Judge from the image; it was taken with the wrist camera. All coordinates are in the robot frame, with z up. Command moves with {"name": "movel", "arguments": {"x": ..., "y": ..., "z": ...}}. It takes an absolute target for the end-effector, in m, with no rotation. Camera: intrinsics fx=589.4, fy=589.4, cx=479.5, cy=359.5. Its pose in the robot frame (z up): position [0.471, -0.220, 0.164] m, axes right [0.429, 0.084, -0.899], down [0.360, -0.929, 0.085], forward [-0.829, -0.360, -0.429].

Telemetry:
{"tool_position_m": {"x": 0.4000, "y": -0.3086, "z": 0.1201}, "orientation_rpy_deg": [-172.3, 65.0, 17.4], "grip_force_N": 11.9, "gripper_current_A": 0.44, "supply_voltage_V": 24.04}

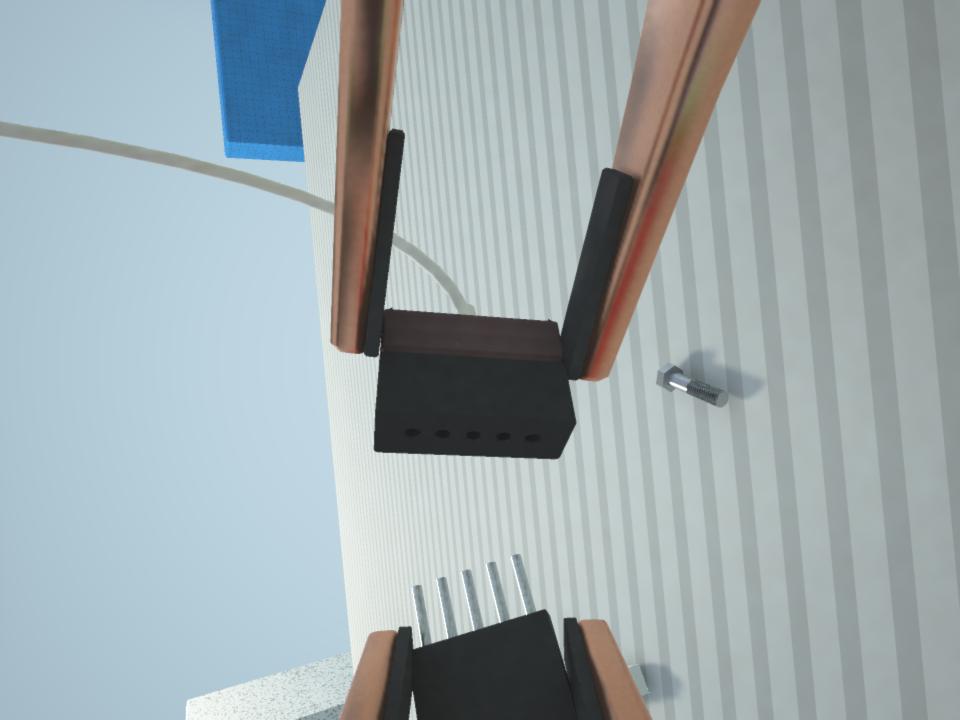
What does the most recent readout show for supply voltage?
24.04 V
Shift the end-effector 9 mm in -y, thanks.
{"name": "movel", "arguments": {"x": 0.4000, "y": -0.3176, "z": 0.1201}}
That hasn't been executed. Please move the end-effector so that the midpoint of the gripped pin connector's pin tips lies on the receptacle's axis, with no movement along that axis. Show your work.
Now at {"x": 0.4000, "y": -0.3086, "z": 0.1201}
Move by {"x": 0.0133, "y": 0.0280, "z": 0.0066}
x: 0.4000 + 0.0133 = 0.4133
y: -0.3086 + 0.0280 = -0.2806
z: 0.1201 + 0.0066 = 0.1267
So: {"name": "movel", "arguments": {"x": 0.4133, "y": -0.2806, "z": 0.1267}}
